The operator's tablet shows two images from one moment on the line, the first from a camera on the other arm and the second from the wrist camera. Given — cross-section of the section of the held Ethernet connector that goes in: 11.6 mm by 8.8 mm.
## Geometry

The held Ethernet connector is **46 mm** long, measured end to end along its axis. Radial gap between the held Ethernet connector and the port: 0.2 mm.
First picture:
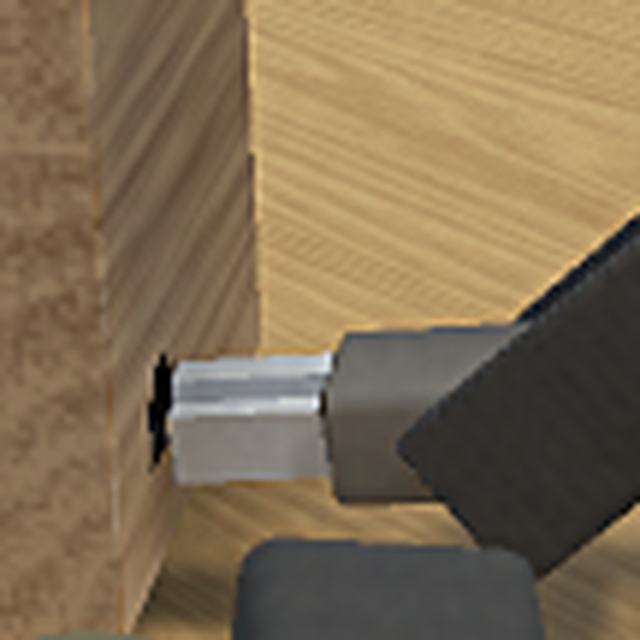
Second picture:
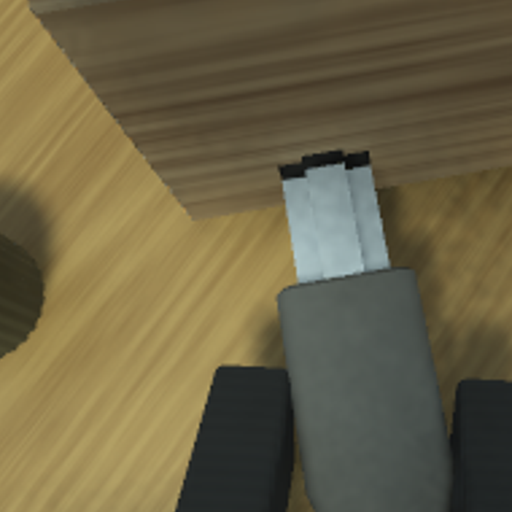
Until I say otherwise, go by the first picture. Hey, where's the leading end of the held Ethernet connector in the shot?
[181, 426]
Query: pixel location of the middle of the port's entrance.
[162, 415]
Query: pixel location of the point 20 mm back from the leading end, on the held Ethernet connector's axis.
[393, 415]
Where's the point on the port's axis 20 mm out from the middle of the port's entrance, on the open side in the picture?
[375, 424]
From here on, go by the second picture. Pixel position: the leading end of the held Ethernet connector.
[327, 182]
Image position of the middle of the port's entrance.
[325, 167]
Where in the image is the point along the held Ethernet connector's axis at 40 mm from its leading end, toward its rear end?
[381, 486]
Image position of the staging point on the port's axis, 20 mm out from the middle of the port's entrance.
[351, 314]
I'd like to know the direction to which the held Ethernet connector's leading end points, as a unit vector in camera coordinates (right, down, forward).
[-0.18, -0.93, 0.31]
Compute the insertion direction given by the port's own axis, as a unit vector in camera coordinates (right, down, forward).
[-0.18, -0.96, 0.22]
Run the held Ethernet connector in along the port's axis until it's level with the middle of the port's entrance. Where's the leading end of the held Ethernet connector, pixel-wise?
[325, 169]
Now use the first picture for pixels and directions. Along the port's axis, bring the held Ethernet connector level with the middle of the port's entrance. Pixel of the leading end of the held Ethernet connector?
[163, 425]
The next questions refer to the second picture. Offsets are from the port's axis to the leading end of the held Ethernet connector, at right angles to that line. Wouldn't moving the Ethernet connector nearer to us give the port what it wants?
Yes
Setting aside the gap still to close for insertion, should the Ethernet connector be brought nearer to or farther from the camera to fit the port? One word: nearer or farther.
nearer
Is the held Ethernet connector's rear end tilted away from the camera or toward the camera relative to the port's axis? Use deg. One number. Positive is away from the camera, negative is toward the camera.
-5
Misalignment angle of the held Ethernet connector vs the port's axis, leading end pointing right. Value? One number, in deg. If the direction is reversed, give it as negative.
0
